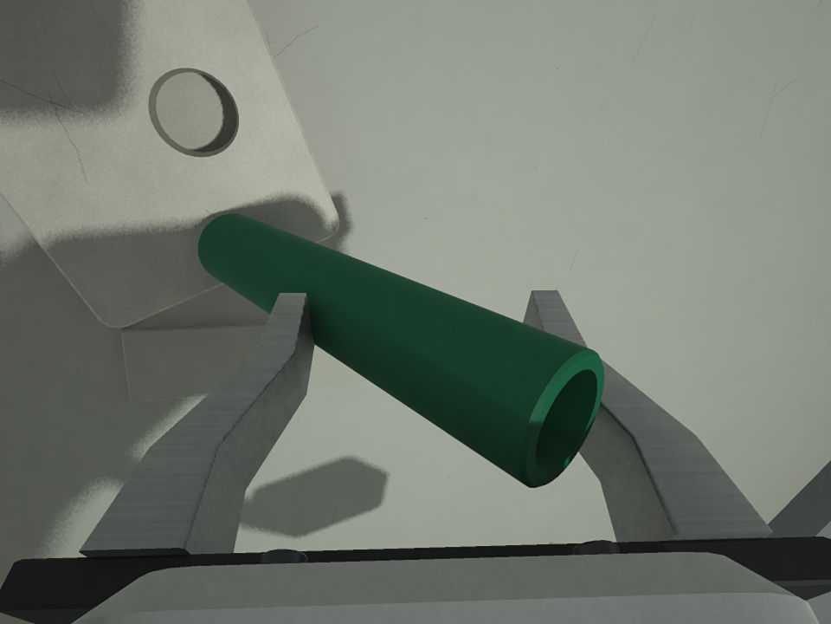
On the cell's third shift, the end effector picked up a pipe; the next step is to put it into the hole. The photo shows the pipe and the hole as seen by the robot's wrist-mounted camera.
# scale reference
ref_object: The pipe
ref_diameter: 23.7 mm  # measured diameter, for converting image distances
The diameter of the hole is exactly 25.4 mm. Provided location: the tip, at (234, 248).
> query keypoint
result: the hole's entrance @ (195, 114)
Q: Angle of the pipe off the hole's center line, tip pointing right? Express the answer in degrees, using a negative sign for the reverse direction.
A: -21
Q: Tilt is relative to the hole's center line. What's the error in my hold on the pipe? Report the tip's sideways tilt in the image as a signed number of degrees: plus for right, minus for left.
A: -21°
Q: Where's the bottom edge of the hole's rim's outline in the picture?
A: (203, 157)
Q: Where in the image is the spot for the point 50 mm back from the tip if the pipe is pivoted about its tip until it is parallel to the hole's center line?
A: (240, 300)
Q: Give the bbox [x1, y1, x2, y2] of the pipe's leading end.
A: [198, 213, 266, 281]
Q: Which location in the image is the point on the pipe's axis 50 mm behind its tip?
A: (310, 287)
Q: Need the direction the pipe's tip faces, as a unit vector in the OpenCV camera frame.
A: [-0.68, -0.31, 0.67]
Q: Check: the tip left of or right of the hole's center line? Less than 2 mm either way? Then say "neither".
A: right
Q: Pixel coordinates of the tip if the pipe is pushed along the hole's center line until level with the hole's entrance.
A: (233, 245)
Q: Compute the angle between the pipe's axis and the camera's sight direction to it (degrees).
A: 25°
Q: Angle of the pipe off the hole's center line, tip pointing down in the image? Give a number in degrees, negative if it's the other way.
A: 0
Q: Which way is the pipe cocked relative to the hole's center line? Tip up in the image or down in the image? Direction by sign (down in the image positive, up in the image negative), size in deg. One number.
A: 0
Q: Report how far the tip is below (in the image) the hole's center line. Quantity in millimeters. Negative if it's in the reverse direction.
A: 42
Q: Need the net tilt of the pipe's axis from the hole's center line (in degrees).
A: 21°
